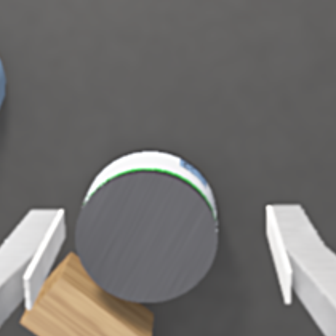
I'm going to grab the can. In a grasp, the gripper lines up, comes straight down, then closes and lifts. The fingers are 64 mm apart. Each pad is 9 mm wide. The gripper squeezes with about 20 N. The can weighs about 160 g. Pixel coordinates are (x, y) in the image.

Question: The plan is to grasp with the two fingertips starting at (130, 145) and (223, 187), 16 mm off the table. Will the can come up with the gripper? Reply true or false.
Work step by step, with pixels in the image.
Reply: Way in: clear.
The fingers overlap it by 19 mm from their tips.
They only catch its edge, so the first finger pushes it aside.
Answer: false
